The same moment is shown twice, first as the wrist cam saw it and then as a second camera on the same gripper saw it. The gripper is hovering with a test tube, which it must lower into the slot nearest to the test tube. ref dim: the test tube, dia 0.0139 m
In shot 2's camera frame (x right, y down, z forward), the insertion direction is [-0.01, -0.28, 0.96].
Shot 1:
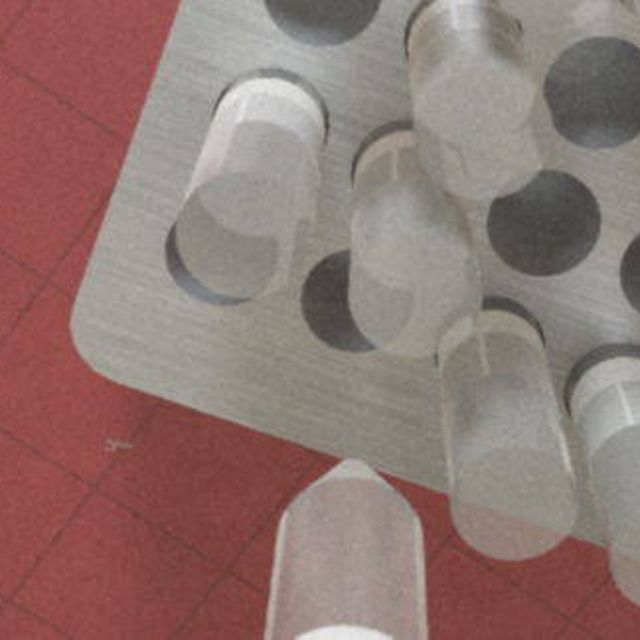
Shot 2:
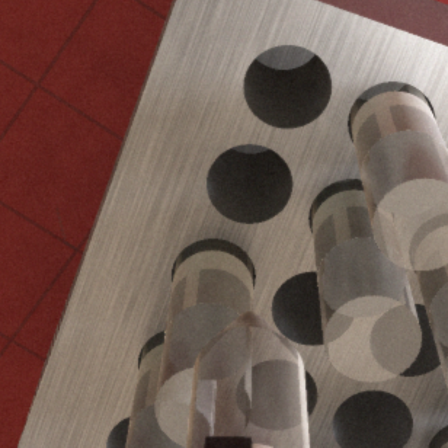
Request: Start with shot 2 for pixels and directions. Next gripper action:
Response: It's lined up and straight, so guide it straight in.
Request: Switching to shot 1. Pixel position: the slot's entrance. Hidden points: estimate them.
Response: (357, 300)
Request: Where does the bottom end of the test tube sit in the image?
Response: (352, 473)
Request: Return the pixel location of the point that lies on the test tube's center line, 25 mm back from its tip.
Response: (347, 623)
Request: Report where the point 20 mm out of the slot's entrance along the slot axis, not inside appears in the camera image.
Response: (354, 369)
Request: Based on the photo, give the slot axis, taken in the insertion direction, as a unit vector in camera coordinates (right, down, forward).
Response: [-0.01, -0.28, 0.96]
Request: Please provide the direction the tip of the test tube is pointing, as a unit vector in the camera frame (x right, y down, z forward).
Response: [-0.01, -0.28, 0.96]
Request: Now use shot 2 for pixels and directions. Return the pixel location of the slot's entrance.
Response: (249, 184)
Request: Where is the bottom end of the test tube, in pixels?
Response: (249, 322)
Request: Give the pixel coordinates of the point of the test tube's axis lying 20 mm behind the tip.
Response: (248, 412)
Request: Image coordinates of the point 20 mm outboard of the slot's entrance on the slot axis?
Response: (248, 237)
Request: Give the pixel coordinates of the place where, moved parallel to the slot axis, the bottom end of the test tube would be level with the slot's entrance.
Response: (251, 185)
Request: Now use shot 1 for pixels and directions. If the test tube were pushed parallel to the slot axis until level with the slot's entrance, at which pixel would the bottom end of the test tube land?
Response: (358, 298)
